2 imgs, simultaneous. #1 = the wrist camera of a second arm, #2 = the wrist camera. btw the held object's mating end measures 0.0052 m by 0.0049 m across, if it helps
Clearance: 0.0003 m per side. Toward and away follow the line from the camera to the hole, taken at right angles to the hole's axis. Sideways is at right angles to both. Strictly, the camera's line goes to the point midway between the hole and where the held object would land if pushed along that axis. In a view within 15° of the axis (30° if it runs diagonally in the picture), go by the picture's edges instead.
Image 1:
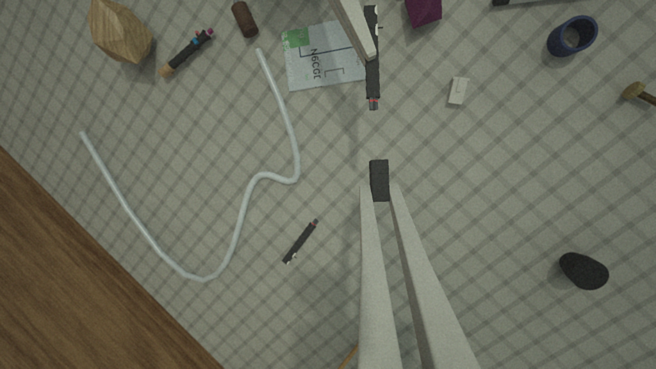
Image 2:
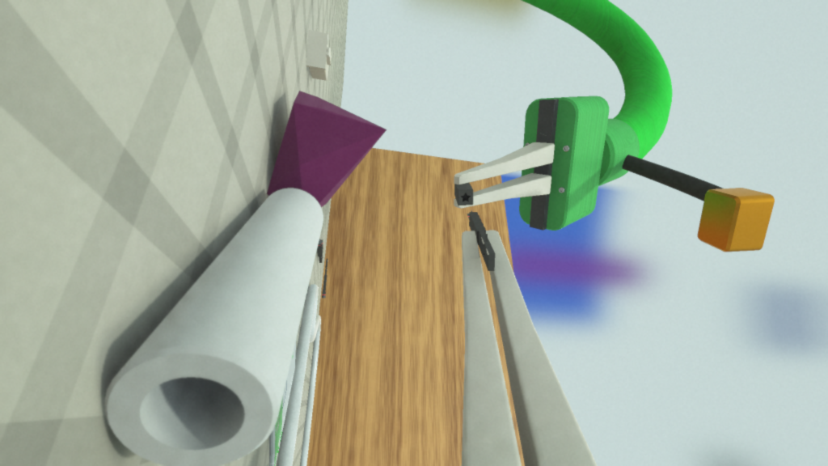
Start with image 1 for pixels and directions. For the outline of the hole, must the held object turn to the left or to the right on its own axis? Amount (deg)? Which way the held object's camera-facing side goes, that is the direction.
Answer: Can't tell exactly from this view: probably between 4.0 degrees left and 25.0 degrees right. A closer look or another angle would help.
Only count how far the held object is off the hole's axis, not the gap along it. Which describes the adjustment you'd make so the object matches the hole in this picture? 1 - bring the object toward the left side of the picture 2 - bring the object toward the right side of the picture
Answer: 2
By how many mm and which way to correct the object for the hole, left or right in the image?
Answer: 2 mm right
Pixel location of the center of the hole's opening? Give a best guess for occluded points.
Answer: (378, 160)
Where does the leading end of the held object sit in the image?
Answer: (373, 109)
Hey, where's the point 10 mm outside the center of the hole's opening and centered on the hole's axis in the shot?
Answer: (377, 143)
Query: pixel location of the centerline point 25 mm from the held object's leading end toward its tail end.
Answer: (372, 67)
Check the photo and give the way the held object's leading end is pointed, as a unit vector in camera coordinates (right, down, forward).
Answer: [0.03, 1.00, 0.00]
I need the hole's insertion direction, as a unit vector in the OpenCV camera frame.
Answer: [0.03, 1.00, 0.00]
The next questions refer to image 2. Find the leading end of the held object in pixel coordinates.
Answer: (471, 215)
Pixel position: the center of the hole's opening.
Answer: (465, 197)
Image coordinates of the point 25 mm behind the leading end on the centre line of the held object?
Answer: (478, 230)
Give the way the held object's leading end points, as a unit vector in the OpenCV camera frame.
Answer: [0.02, -0.35, 0.94]
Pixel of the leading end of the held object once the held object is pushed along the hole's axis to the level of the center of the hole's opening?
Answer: (465, 200)
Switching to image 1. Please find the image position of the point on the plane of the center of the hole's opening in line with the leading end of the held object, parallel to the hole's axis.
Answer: (375, 160)
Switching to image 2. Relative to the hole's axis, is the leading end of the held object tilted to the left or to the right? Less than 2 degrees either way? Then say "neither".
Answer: neither
